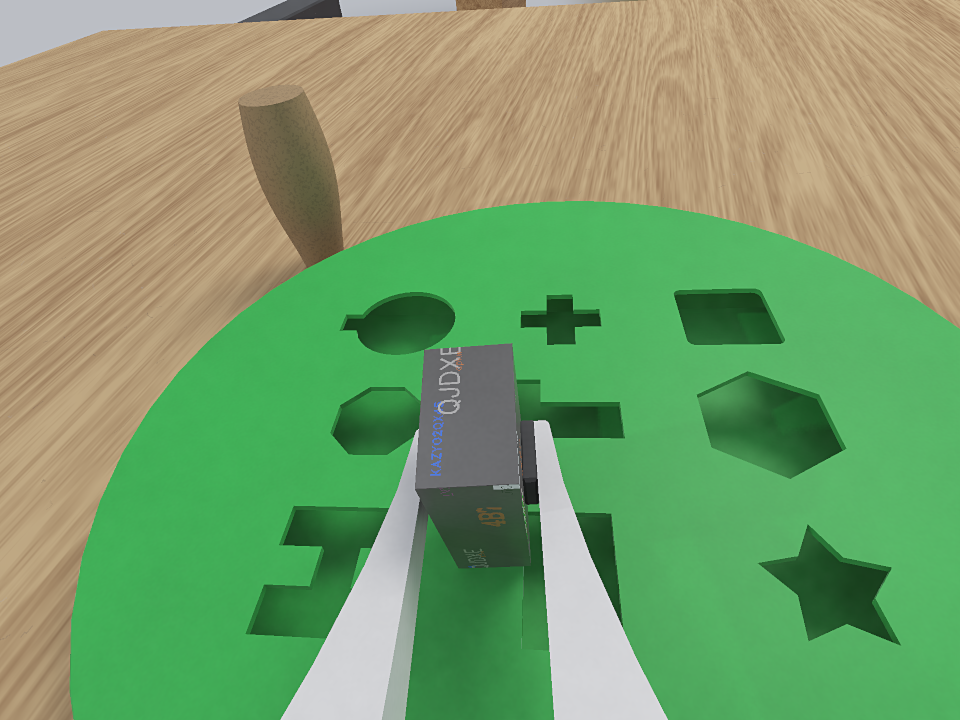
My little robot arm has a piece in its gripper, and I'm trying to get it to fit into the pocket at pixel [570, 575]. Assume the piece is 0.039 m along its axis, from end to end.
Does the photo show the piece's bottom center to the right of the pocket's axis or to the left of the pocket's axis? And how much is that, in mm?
left, 13.8 mm
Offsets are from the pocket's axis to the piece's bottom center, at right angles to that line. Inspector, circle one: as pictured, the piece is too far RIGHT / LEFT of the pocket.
Left
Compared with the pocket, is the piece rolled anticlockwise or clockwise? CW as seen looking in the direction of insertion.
anticlockwise
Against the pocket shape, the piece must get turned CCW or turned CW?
CW
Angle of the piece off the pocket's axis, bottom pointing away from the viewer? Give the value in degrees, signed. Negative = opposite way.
11.8
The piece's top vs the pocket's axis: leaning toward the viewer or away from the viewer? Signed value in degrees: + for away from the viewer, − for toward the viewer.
-11.8
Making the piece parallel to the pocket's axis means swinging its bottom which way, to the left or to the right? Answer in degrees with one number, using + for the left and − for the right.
1.3
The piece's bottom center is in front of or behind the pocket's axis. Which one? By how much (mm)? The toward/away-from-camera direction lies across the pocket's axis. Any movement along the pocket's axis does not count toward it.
behind, 12.9 mm
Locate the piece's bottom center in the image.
(493, 508)
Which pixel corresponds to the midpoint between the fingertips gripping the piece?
(483, 434)
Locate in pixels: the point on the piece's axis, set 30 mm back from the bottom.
(475, 439)
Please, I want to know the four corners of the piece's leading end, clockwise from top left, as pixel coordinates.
(460, 458), (524, 454), (531, 566), (458, 568)
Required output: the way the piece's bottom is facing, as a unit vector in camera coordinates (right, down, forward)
[0.12, 0.57, 0.81]
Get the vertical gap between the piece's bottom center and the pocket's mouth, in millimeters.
2.6 mm
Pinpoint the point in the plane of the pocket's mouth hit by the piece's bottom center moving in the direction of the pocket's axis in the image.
(494, 515)
